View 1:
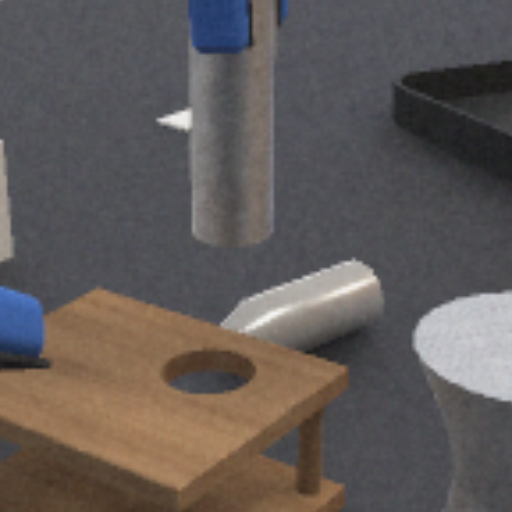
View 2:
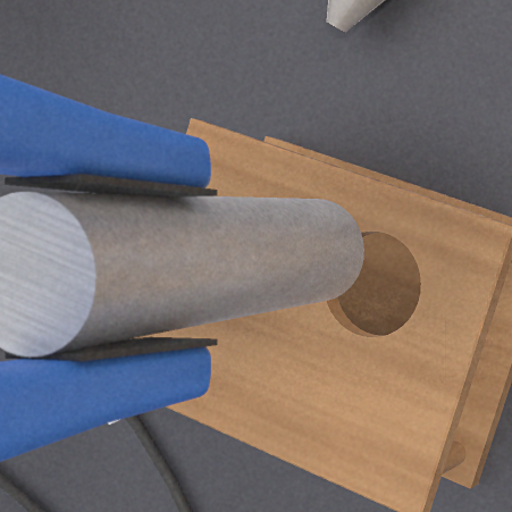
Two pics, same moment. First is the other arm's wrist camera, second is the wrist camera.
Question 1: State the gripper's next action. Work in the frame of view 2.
Tilt the grasped peg's rear end 3.0° up in the image, pivoting on its leading end. Move the grasped peg 6 mm down in the image and 4 mm farther from the camera. Then slide it straight in.
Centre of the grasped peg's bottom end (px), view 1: (232, 229)
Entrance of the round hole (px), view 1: (208, 371)
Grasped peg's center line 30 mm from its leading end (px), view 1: (231, 80)
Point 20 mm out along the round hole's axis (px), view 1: (205, 278)
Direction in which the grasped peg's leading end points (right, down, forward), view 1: [-0.03, 0.80, 0.60]
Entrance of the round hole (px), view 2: (371, 284)
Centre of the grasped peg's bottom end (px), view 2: (316, 250)
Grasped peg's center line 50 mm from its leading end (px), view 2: (103, 268)
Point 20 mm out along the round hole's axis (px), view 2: (319, 286)
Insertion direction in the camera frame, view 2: [0.33, 0.00, 0.94]
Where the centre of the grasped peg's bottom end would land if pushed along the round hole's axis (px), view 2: (390, 252)
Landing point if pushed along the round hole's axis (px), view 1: (235, 361)
